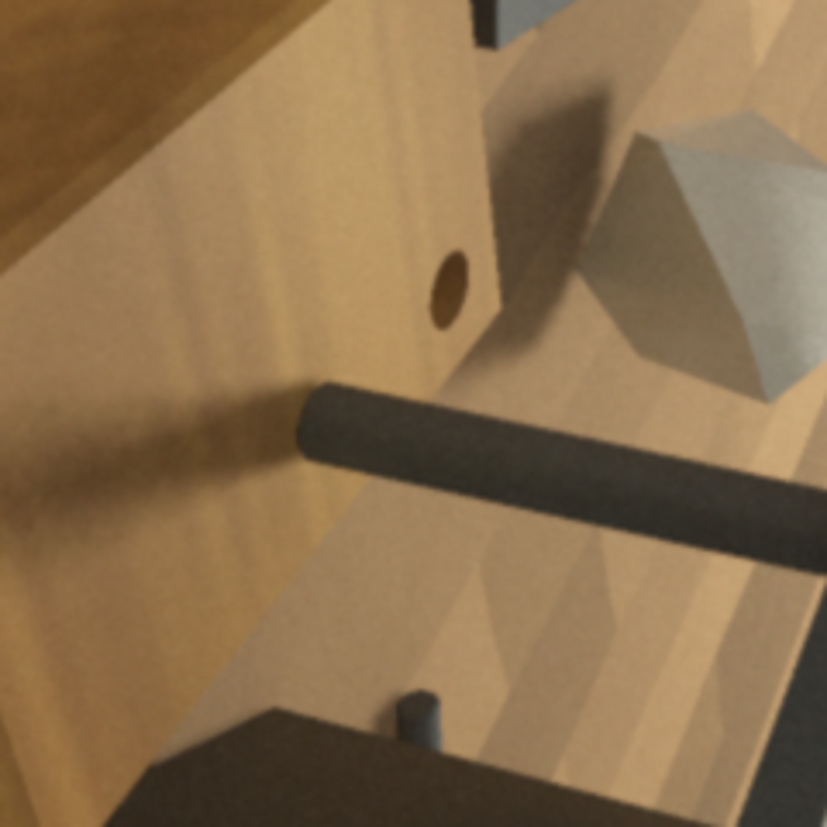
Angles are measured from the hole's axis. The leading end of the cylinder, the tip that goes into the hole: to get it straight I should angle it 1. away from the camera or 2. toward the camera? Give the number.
1
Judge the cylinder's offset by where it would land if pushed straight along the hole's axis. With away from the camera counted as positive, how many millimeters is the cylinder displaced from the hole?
-16 mm
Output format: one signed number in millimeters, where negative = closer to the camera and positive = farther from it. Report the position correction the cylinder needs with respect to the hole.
16
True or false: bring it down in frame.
False
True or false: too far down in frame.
True
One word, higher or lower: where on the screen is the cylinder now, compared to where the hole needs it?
lower
